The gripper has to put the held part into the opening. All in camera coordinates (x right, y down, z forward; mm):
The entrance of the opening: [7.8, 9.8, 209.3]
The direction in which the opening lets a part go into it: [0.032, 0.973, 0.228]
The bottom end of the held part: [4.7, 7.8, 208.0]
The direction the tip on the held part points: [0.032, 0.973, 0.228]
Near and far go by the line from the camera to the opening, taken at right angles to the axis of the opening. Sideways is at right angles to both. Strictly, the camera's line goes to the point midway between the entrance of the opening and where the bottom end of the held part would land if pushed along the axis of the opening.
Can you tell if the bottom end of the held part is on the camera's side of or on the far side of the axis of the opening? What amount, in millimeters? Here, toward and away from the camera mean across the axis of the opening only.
1 mm to the camera's side
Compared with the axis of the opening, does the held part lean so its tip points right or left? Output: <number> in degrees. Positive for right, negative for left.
0.0
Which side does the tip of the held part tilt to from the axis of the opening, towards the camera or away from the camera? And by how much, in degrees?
0.0 degrees
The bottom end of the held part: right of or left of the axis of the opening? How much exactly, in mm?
3 mm left
